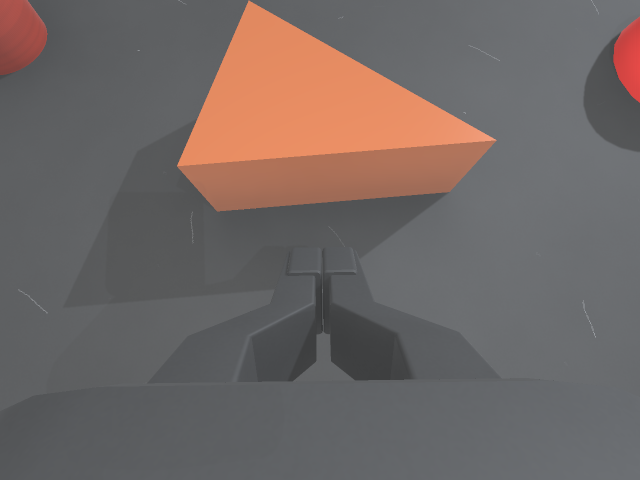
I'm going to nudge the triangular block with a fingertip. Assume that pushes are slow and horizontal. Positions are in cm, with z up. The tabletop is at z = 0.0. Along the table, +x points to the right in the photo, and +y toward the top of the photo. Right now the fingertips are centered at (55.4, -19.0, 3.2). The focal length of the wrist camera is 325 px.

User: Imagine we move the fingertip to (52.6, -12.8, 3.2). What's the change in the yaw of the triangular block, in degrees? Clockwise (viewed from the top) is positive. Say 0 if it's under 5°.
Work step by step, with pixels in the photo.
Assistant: The push goes from (322, 277) to (251, 122).
In the photo, it goes mostly up.
The center of mass is at (307, 132). Projected to the push's height, it's at (306, 117).
The push's line passes left of the center of mass.
Pushing up, left of the center of mass, turns it clockwise.
Answer: 29
